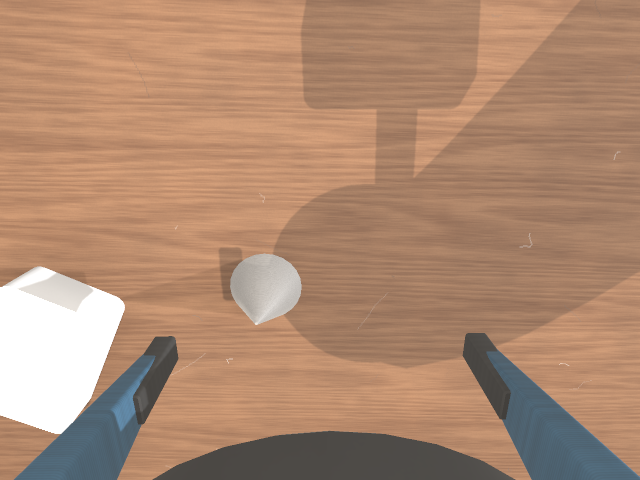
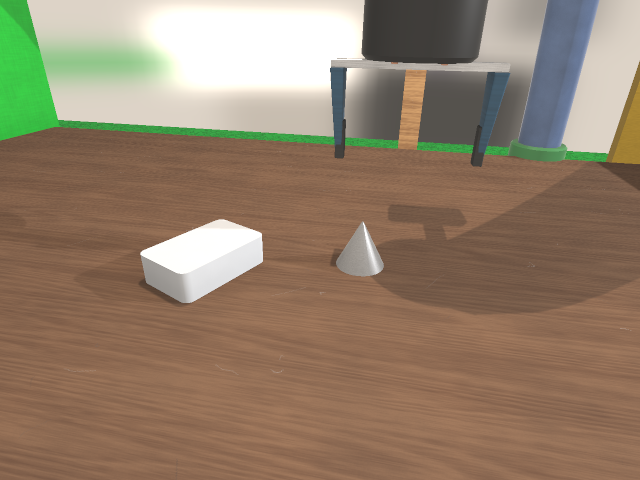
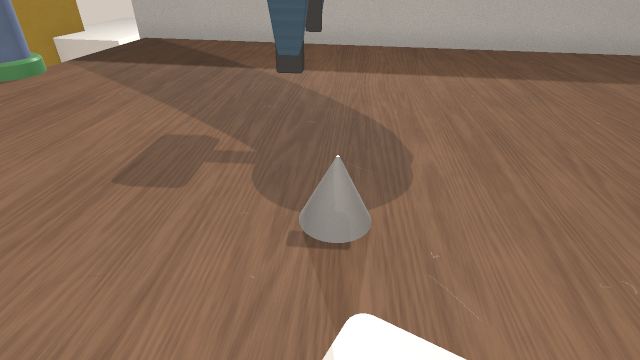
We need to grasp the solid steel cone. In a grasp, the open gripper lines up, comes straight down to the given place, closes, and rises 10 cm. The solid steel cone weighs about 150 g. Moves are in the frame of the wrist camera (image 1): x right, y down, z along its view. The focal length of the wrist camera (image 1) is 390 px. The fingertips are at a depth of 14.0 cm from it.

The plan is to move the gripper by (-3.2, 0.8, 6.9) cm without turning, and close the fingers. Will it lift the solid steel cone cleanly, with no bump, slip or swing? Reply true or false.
false
